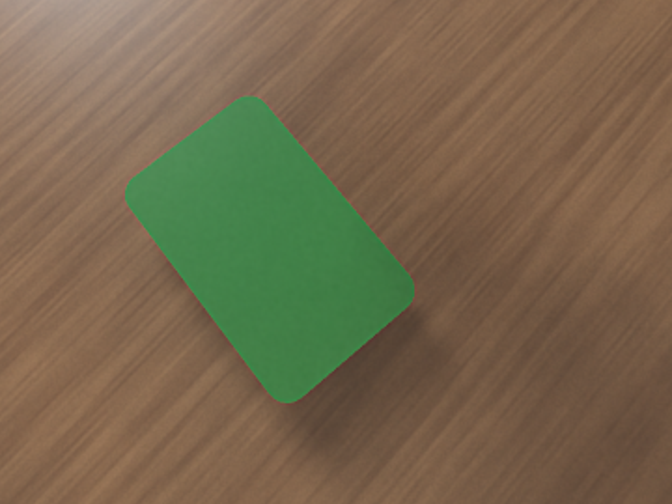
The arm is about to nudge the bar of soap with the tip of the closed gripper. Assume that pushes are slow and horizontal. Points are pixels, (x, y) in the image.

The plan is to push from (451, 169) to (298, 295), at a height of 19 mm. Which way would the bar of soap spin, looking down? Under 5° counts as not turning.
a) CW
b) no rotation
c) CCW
a
